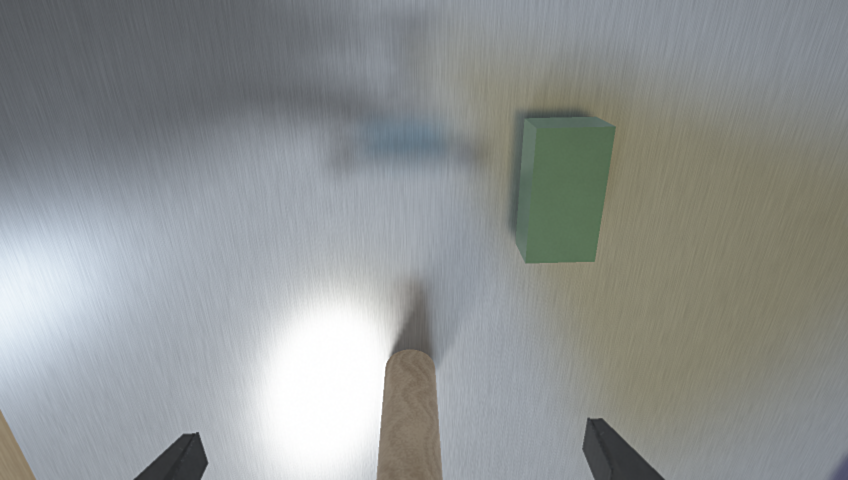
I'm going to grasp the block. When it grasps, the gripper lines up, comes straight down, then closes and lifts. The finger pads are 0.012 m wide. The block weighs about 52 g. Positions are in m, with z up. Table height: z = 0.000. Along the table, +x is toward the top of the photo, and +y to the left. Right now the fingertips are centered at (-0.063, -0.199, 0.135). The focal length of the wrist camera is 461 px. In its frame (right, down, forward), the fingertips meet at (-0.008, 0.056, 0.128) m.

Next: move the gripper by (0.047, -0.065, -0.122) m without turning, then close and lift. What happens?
It's held firmly, and lifts cleanly.

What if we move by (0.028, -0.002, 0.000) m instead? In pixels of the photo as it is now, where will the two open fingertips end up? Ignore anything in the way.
(189, 366) and (608, 352)

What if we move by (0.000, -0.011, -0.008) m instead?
(254, 422) and (611, 409)

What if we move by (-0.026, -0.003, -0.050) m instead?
(276, 390) and (541, 381)

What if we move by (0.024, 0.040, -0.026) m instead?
(91, 324) and (439, 312)

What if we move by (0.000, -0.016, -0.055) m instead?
(302, 328) and (576, 319)

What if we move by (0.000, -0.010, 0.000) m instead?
(238, 446) and (618, 432)
